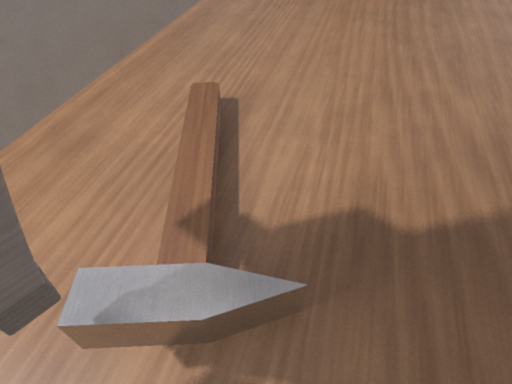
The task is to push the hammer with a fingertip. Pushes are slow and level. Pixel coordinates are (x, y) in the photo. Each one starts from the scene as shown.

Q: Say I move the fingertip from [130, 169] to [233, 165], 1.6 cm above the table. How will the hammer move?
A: It slides, and turns clockwise by about 30° (seen from above).

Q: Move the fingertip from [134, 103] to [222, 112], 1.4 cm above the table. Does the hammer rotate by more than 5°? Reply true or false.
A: true
